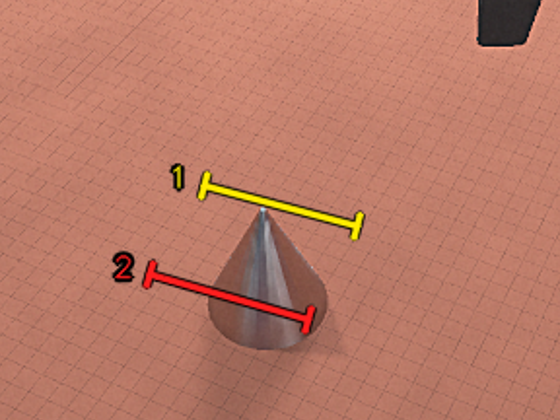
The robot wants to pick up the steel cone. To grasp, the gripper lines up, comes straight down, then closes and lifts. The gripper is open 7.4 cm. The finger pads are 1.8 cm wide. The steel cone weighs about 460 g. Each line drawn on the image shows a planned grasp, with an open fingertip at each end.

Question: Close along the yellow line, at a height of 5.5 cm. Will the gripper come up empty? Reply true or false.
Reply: true
